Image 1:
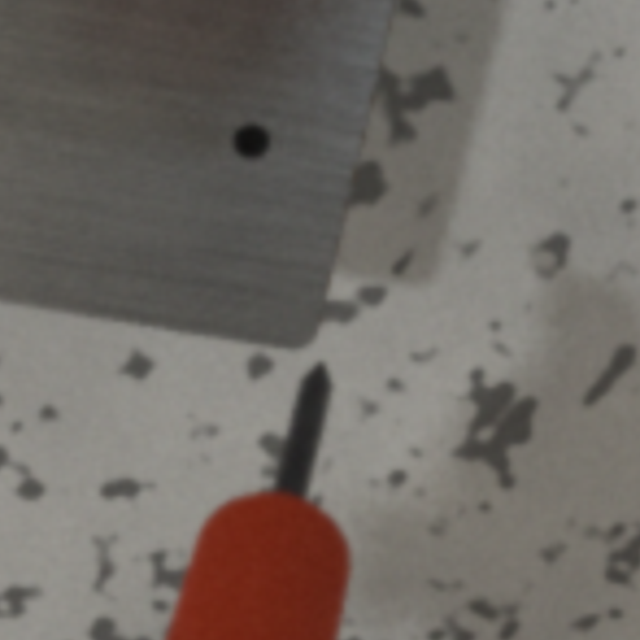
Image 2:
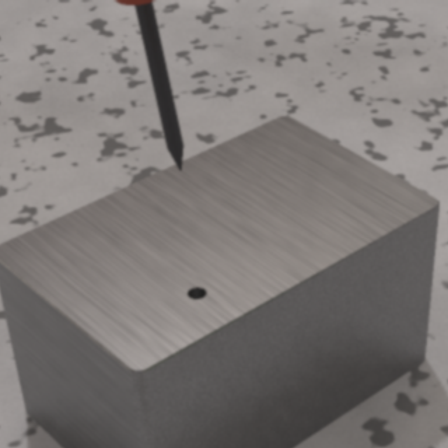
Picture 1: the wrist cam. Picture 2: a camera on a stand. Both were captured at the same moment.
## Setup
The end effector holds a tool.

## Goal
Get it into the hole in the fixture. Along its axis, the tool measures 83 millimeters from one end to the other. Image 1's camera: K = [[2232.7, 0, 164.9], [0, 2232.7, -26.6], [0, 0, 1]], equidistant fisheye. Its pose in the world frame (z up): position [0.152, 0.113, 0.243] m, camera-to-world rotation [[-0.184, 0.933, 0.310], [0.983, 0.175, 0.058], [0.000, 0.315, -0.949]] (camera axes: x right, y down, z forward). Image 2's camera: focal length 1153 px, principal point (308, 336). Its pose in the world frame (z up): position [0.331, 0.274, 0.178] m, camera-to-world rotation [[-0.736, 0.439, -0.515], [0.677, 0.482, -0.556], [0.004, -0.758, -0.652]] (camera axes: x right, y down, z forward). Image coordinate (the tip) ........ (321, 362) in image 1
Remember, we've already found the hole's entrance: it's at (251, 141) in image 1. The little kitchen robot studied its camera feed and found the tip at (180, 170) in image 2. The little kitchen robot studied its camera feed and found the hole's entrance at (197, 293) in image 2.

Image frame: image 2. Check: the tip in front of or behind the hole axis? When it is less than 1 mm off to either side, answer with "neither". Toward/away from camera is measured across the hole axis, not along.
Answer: in front

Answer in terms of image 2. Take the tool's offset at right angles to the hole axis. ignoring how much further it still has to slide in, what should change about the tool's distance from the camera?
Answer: make it farther

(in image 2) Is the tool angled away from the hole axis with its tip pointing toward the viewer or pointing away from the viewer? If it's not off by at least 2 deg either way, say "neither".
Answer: toward

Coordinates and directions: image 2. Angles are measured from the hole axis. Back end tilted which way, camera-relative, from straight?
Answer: Away from the camera.

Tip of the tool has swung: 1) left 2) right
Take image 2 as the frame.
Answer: 2

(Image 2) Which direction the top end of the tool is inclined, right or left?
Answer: It is inclined to the left.
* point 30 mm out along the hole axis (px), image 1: (264, 278)
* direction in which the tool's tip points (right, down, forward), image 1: [0.18, -0.31, 0.93]
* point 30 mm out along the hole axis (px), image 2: (186, 155)
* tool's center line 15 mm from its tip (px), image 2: (161, 83)
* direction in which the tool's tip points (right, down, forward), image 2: [0.14, 0.82, 0.56]
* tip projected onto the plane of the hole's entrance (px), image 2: (192, 322)
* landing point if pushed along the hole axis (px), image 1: (300, 206)

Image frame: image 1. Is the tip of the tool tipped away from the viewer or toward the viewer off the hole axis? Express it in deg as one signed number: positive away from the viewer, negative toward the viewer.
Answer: 1

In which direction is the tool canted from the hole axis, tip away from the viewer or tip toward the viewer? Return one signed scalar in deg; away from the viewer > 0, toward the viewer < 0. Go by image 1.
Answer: 1
